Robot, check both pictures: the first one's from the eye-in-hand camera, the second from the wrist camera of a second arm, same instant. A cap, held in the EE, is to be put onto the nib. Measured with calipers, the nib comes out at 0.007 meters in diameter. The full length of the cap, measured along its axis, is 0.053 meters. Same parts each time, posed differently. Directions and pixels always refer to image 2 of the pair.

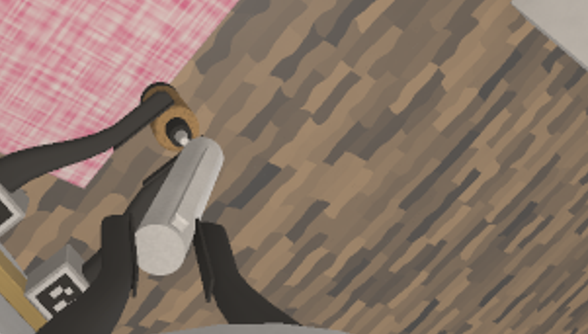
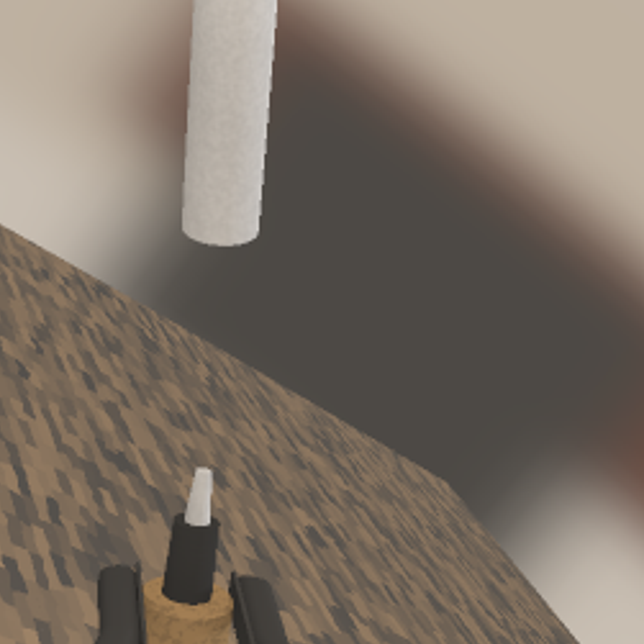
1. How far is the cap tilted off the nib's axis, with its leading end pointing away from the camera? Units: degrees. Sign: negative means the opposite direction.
17.2
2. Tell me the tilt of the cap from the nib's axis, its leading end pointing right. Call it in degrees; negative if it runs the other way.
3.6

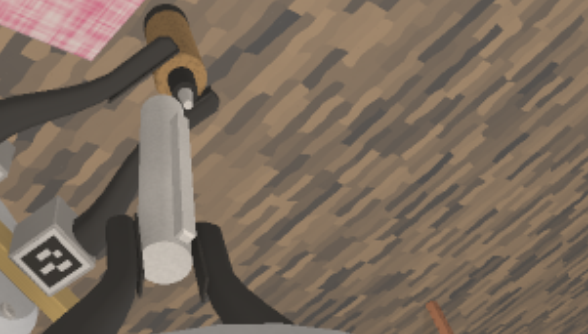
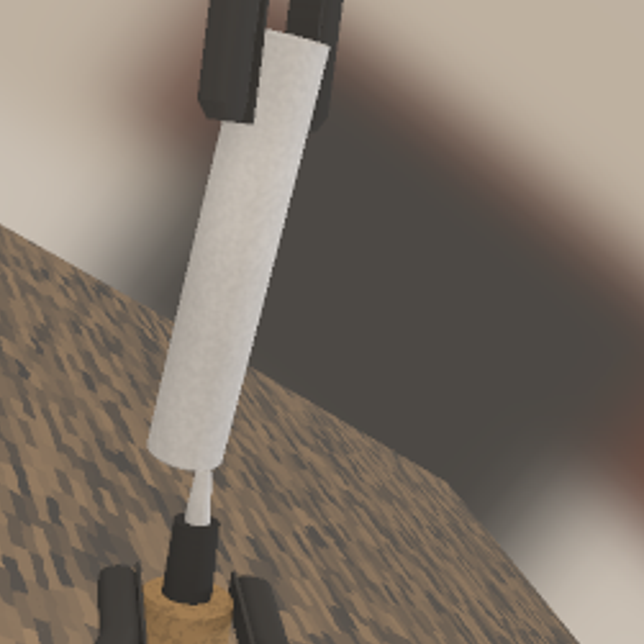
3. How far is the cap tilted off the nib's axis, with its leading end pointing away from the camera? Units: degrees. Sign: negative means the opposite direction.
7.4
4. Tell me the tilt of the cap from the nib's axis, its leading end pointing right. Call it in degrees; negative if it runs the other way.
-5.6
